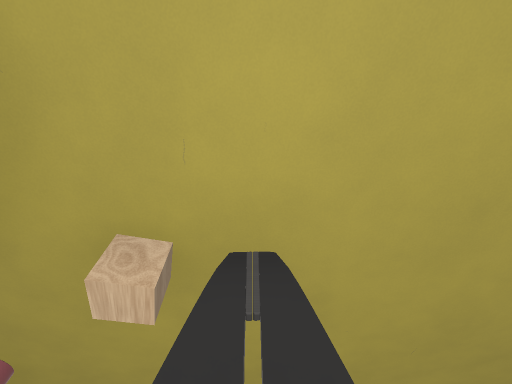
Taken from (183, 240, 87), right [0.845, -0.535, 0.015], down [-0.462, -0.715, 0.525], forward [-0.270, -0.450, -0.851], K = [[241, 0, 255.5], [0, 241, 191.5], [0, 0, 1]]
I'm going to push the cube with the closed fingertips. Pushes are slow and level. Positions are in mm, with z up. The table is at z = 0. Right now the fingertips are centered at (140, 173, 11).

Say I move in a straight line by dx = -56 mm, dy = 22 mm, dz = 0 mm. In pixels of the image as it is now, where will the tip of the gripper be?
(124, 273)

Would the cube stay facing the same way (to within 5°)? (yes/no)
no

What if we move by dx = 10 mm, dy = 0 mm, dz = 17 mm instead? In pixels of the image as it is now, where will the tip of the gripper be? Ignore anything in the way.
(275, 277)

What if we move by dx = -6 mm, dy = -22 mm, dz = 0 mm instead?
(266, 286)
